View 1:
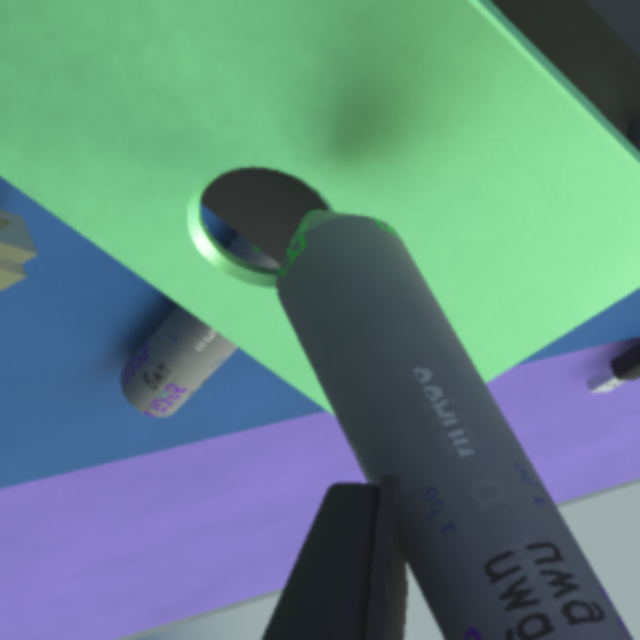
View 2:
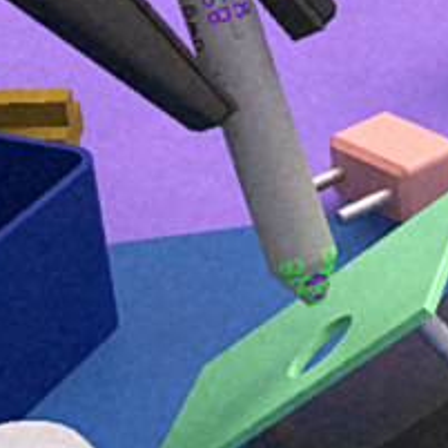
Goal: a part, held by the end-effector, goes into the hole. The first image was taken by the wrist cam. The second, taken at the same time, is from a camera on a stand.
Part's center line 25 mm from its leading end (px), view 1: [396, 376]
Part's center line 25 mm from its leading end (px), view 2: [277, 186]
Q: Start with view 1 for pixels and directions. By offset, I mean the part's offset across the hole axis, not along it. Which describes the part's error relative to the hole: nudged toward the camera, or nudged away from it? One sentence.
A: It's nudged toward the camera.
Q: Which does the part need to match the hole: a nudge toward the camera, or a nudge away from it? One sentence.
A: It needs a nudge away from the camera.
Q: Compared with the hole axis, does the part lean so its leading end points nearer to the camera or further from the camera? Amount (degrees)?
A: Further, 9°
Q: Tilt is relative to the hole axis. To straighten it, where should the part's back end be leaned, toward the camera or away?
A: It should be leaned away from the camera.
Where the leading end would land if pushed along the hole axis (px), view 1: [322, 193]
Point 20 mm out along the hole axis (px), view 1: [234, 355]
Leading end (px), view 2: [317, 303]
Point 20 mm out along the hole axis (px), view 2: [251, 275]
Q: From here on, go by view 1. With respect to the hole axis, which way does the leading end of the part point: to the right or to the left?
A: Left
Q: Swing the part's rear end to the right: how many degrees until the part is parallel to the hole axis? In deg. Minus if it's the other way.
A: -25
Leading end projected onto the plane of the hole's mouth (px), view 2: [333, 320]
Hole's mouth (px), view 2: [320, 345]
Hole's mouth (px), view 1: [265, 229]
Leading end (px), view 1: [315, 223]
